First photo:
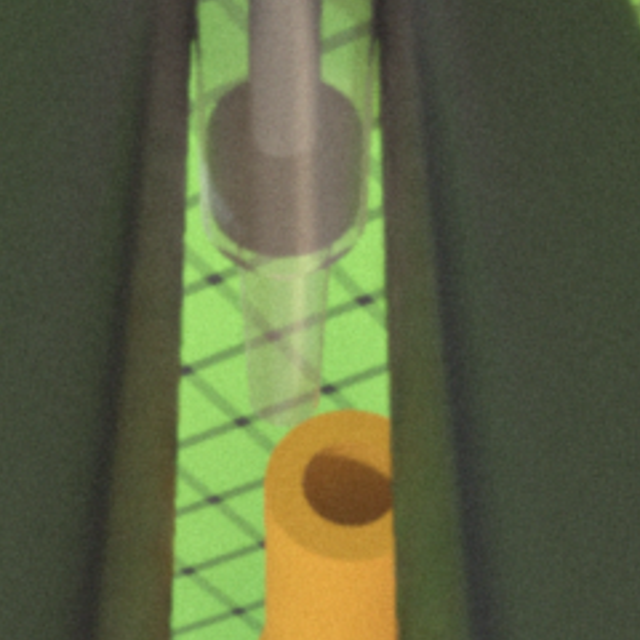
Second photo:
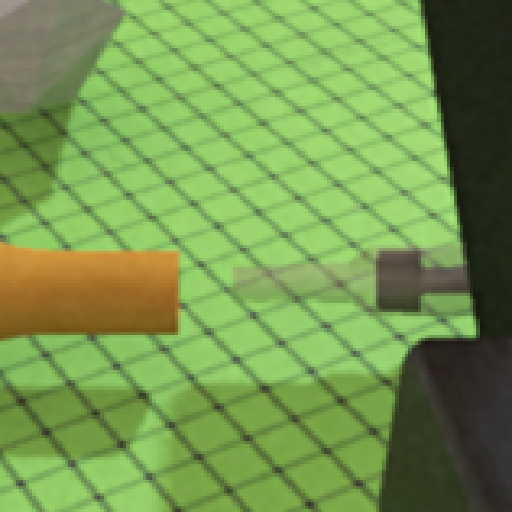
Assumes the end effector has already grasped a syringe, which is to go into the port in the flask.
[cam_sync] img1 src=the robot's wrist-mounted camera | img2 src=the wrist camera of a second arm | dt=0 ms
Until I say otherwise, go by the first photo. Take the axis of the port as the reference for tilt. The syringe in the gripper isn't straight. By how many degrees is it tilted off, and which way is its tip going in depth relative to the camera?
2°, tip away from the camera
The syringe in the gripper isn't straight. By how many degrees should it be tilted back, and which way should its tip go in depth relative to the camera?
2°, tip toward the camera
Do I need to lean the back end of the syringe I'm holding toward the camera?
No.
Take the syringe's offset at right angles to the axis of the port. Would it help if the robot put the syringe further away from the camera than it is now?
No
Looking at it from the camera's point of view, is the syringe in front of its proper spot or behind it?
behind
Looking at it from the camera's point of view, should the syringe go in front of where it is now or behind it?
front
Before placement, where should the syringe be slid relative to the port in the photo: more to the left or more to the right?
It should be slid more to the right.
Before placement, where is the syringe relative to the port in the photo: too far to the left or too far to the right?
It's too far to the left.
